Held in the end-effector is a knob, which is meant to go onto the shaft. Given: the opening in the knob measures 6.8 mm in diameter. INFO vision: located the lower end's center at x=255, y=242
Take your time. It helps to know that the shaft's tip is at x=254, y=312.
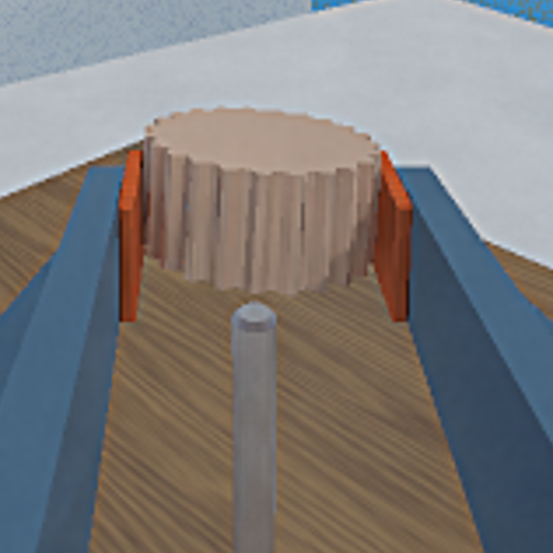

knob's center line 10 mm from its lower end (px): x=260, y=169
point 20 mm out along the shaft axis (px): x=254, y=184
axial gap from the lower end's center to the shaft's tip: 14.6 mm
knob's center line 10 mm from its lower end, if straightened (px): x=255, y=174
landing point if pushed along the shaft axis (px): x=255, y=338
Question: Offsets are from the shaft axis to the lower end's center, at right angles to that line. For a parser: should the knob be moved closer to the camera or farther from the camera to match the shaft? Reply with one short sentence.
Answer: It should be moved farther from the camera.
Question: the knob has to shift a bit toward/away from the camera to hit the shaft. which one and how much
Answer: away, 5.8 mm
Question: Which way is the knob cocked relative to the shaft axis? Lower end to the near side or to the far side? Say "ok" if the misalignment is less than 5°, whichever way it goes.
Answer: near side
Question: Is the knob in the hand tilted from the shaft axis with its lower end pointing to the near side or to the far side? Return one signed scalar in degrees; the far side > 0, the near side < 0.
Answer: -10
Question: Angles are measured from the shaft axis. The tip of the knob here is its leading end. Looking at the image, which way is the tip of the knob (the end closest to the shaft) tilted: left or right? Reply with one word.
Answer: left
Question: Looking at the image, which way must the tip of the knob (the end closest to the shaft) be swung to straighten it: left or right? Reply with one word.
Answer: right
